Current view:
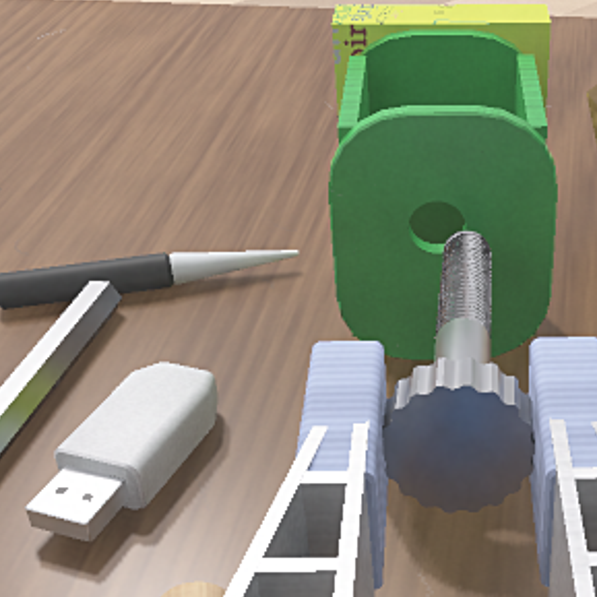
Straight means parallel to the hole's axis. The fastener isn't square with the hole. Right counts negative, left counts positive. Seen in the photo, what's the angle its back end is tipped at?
2°
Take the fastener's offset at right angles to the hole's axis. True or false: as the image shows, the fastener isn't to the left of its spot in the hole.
True
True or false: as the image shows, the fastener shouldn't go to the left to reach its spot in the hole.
False
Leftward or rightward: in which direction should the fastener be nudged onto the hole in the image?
Leftward
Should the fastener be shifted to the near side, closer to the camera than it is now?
Yes
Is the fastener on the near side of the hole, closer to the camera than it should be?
No
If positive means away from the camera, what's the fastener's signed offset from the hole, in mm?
+2 mm
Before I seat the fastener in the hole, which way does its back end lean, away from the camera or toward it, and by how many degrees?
Toward the camera, by 4 degrees.
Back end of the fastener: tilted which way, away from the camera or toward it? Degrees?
Toward the camera, 4°
